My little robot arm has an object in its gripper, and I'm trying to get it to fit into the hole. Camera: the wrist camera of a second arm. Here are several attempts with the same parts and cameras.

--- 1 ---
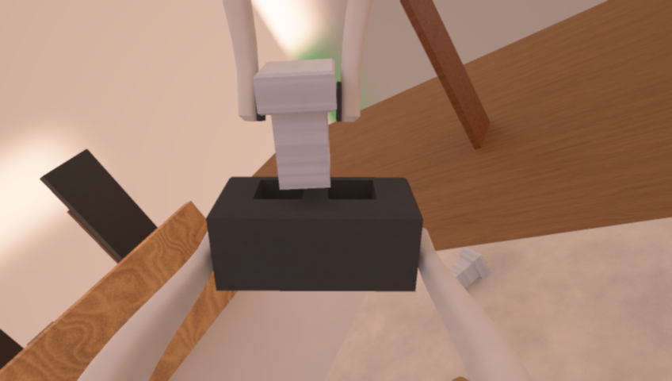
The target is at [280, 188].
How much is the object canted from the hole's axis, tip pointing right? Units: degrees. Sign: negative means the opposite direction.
3.2
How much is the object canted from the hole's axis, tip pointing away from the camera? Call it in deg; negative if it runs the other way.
1.1
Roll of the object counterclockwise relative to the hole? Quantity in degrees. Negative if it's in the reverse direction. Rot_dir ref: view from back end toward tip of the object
0.0
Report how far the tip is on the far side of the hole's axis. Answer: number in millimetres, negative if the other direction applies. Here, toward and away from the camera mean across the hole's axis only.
-6.6
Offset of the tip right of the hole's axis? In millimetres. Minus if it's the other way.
10.9
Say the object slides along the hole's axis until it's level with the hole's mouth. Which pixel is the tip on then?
[306, 194]
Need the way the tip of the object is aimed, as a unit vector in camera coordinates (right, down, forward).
[0.05, 0.89, 0.45]

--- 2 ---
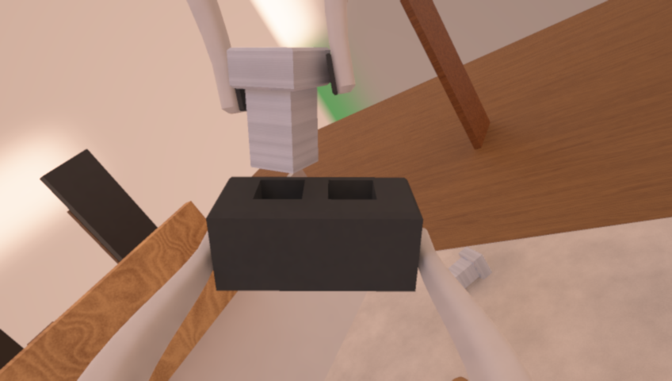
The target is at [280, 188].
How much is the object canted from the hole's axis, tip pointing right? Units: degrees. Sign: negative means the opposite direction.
-0.4
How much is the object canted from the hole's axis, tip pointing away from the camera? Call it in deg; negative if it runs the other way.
-5.2
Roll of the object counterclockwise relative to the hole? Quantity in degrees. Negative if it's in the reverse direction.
-26.4
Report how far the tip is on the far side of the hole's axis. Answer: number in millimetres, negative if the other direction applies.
-5.2
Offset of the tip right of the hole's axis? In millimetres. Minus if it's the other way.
2.5
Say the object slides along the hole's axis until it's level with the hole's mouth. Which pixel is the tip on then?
[286, 193]
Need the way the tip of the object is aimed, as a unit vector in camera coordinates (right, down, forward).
[0.00, 0.94, 0.34]

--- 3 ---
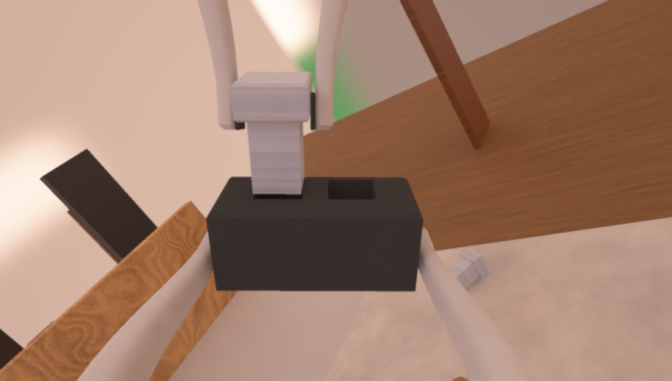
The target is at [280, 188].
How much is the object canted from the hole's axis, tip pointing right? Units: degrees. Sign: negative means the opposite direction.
0.0
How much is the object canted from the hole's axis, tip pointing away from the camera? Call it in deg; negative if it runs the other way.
0.0
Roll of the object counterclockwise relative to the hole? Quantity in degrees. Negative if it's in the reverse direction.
0.0
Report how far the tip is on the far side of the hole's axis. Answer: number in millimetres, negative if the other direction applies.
0.0
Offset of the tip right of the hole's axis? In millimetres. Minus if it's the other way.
0.0
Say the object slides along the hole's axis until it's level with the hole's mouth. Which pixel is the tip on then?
[280, 188]
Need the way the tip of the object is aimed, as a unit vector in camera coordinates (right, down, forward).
[-0.01, 0.91, 0.42]

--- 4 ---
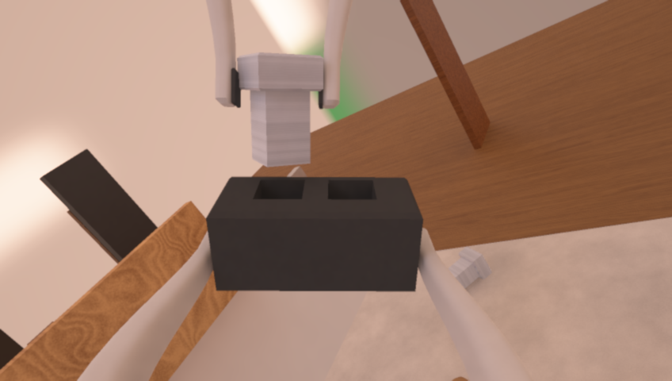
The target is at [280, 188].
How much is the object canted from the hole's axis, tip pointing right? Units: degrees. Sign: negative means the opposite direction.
-2.0
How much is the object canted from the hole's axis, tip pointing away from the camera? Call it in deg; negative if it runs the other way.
-10.1
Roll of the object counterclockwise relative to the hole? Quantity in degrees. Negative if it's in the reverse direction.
28.7
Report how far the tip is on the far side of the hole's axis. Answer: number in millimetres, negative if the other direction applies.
10.2
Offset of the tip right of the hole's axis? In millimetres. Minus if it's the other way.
0.8
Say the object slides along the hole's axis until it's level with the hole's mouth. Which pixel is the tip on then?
[281, 179]
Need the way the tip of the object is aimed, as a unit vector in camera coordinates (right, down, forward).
[-0.02, 0.97, 0.26]

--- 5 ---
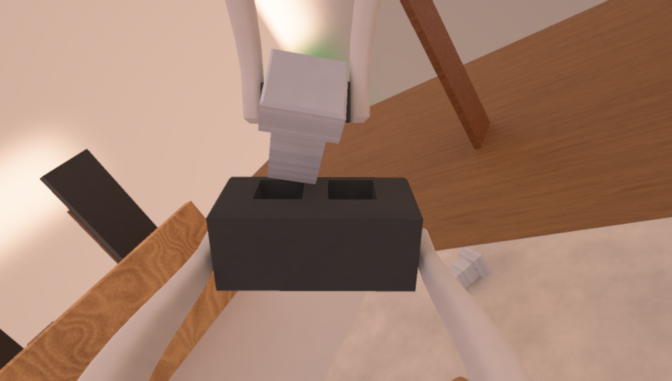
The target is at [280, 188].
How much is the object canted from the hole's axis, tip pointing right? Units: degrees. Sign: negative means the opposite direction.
-6.4
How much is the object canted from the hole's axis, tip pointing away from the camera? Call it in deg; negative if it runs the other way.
32.2
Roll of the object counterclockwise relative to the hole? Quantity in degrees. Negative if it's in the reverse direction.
0.0
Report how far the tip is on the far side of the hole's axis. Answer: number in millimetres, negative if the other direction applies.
0.4
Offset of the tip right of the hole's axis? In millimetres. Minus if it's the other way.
6.2
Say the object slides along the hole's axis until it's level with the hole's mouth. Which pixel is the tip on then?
[295, 187]
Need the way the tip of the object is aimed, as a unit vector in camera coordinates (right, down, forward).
[-0.18, 0.54, 0.82]

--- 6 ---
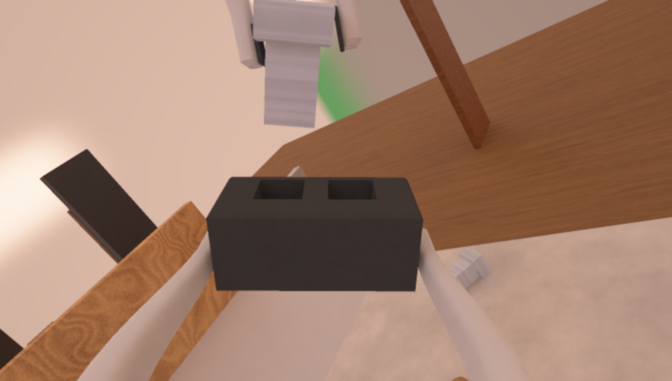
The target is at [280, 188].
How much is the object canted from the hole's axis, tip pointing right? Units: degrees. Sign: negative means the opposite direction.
-5.0
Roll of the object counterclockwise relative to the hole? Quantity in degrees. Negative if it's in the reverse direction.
2.1
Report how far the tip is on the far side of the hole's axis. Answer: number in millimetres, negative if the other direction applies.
3.6
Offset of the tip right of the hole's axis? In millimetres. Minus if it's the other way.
5.6
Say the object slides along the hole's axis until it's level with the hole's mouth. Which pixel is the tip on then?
[293, 184]
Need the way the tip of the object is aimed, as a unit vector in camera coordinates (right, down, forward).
[-0.09, 0.91, 0.41]

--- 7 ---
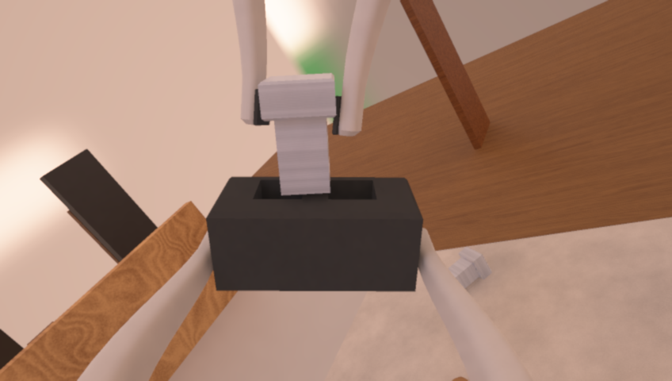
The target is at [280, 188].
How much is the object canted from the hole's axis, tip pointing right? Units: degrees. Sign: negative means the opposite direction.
2.7
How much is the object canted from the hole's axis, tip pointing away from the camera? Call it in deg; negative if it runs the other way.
-5.2
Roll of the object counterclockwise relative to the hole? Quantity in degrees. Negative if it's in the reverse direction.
0.5
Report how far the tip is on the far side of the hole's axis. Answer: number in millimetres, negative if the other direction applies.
-2.6
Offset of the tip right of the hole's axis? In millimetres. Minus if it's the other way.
11.2
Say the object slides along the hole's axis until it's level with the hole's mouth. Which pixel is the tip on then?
[307, 190]
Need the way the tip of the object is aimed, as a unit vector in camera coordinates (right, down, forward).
[0.05, 0.94, 0.35]

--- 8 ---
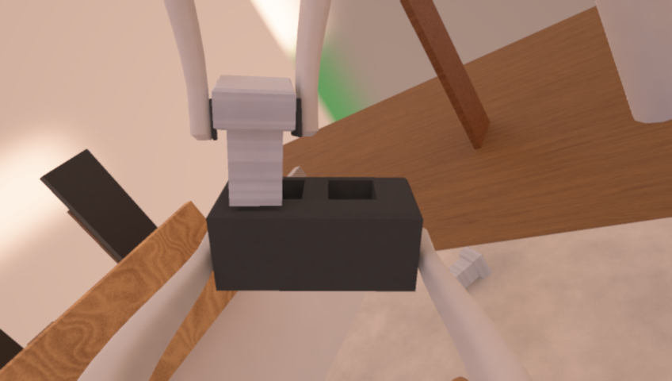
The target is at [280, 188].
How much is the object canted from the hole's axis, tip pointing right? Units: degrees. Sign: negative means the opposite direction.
-3.7
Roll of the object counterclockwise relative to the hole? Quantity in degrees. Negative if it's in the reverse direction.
9.3
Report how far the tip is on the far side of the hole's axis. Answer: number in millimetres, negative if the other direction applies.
-9.1
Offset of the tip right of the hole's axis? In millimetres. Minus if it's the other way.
-9.8
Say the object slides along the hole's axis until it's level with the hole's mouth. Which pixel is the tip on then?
[256, 200]
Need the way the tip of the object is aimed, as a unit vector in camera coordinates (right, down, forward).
[-0.07, 0.91, 0.42]
